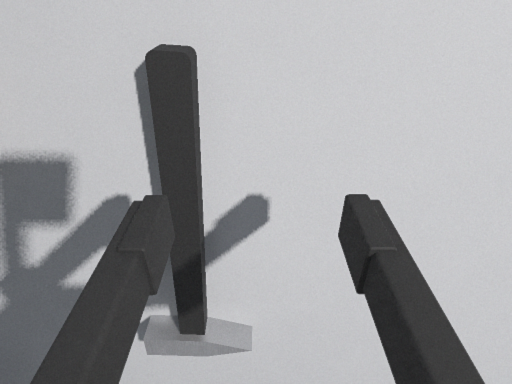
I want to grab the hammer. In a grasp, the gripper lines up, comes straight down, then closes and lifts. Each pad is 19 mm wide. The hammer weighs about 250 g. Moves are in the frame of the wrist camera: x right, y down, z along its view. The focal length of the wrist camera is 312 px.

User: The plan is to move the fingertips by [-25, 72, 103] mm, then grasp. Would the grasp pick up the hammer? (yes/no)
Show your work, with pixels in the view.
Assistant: Open fingertips: [176, 304] and [268, 303]
Their height above the table: 9 mm
Way in: clear.
The fingers overlap it by 7 mm from their tips.
Width at the pads: 25 mm
Once gripped, the pads press on it head-on.
Weight: about 250 g
Center of mass: [190, 323], 22 mm horizontally from the middle of where it's gripped
The pads can hold that.
Answer: yes

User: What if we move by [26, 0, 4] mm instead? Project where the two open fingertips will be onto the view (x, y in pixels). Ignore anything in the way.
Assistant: [237, 216] and [401, 215]

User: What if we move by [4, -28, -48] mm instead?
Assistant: [134, 118] and [408, 117]
